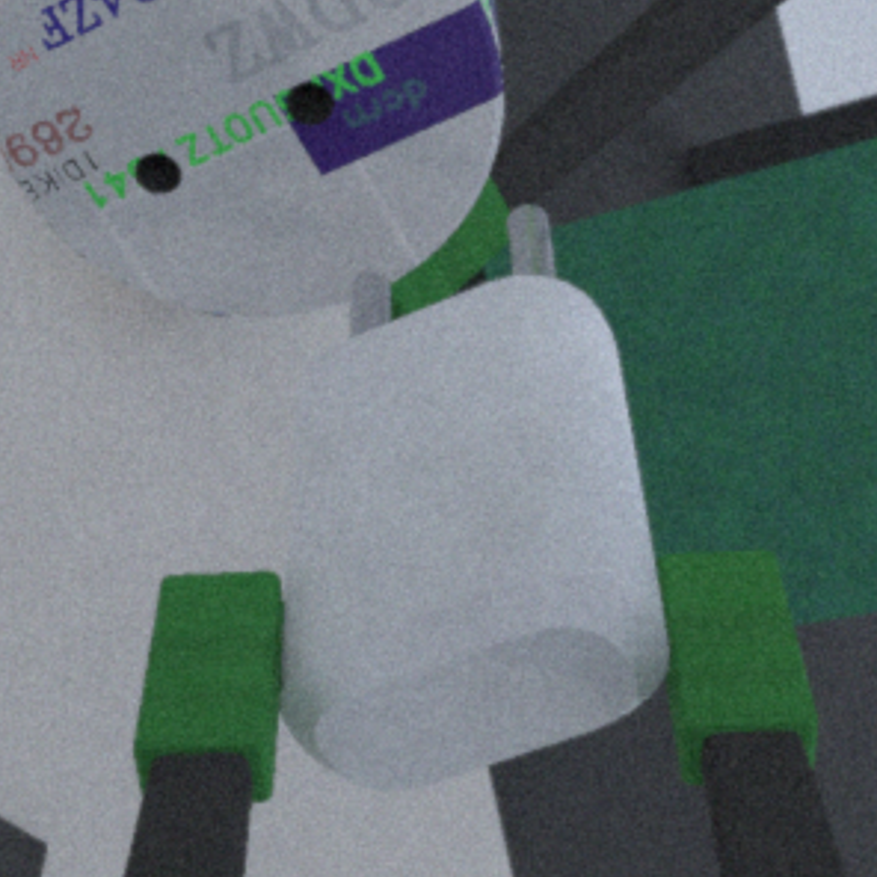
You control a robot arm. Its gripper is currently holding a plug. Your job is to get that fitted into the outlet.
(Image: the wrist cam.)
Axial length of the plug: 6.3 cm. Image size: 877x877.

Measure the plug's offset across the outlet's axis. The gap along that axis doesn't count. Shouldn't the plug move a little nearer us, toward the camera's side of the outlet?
Yes
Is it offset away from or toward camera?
Away
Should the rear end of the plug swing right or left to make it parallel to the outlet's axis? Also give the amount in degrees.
1° left
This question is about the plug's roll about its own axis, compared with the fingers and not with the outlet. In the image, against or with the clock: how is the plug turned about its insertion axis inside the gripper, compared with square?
against the clock
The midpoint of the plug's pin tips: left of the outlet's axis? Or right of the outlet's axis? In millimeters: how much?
24 mm right
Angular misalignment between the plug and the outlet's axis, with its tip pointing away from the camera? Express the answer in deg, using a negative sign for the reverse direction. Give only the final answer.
-3
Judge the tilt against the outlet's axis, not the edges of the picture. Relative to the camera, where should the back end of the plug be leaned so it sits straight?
Toward the camera
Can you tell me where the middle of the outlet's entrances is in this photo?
x=233, y=139
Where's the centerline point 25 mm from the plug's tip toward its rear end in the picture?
x=456, y=401
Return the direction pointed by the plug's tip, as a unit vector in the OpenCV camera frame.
[-0.03, -0.60, 0.80]
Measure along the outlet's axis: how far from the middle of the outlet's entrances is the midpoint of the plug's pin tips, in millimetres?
7 mm
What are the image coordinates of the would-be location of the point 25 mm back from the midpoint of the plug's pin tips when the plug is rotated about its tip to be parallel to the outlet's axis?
x=453, y=388
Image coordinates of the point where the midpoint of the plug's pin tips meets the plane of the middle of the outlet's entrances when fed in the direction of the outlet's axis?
x=446, y=221
